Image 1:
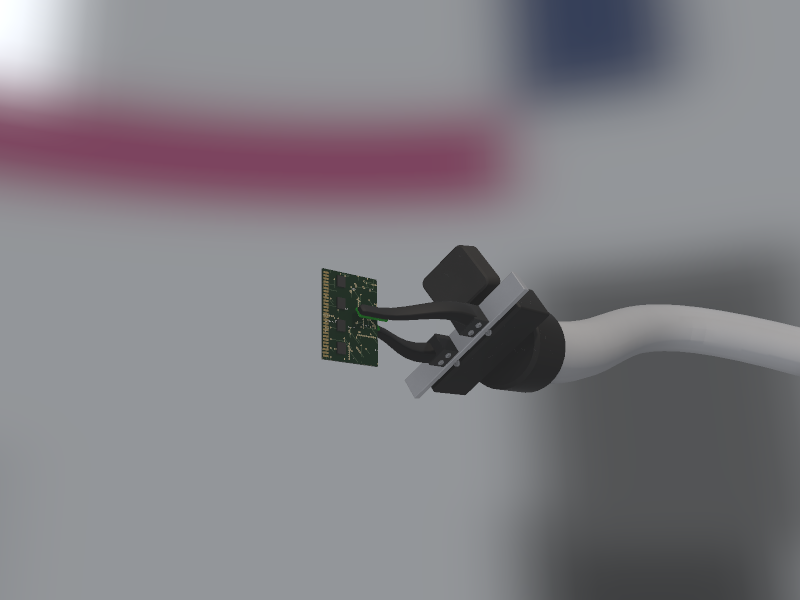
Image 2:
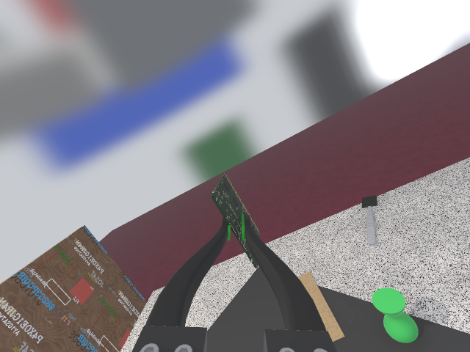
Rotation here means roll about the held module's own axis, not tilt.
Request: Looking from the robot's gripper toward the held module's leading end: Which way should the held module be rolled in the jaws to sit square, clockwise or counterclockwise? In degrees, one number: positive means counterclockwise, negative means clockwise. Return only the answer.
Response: -31
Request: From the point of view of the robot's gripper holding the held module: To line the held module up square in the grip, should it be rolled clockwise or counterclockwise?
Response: clockwise
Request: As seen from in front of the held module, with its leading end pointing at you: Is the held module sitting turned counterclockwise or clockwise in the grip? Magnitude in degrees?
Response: 31° clockwise
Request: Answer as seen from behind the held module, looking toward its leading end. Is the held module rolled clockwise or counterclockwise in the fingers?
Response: counterclockwise
